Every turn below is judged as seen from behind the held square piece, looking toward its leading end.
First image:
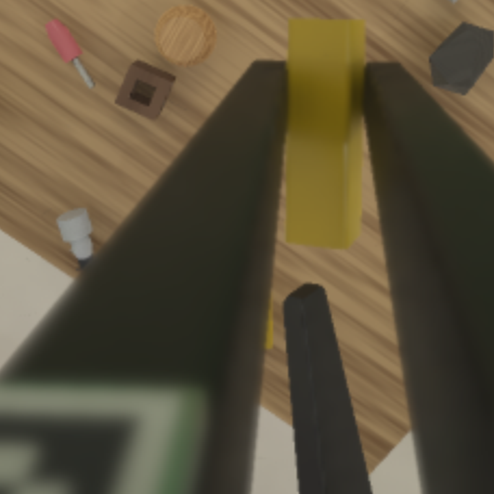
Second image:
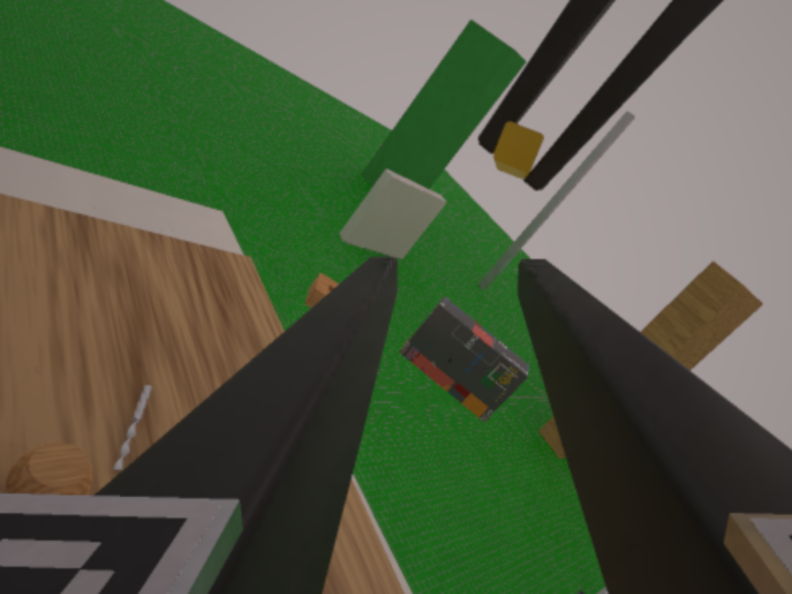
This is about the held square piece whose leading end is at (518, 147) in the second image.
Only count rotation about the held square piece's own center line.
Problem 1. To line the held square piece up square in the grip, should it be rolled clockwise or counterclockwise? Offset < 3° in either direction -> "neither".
Counterclockwise
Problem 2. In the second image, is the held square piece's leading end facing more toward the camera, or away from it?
Toward
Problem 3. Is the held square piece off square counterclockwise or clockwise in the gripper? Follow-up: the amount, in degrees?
18° clockwise
